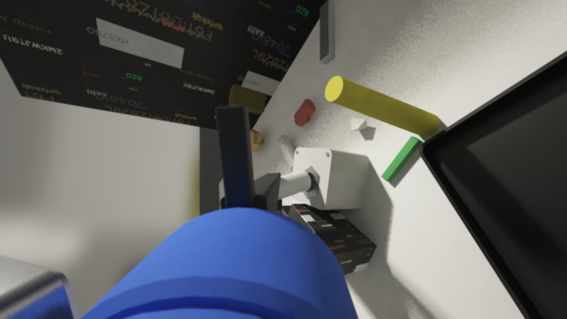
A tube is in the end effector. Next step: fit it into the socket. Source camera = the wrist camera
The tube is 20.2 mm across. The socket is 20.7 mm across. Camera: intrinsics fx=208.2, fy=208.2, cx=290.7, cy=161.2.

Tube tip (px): (303, 180)
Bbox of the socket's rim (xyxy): [303, 172, 315, 192]
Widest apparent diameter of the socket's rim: 20 px
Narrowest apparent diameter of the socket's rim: 12 px
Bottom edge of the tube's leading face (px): (305, 190)
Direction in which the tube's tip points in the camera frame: [0.75, -0.16, 0.65]
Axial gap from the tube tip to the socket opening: 7.5 mm
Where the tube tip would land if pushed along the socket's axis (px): (309, 180)

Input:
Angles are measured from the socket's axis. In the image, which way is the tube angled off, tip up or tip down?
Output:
Tip up

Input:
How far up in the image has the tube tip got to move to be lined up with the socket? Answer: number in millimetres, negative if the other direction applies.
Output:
-1.5

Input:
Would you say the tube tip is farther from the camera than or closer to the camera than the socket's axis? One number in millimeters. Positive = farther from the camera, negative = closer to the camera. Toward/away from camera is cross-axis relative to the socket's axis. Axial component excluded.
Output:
-1.2

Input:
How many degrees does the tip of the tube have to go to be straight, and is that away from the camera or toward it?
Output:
8°, toward the camera

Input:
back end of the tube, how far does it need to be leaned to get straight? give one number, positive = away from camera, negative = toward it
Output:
+8°
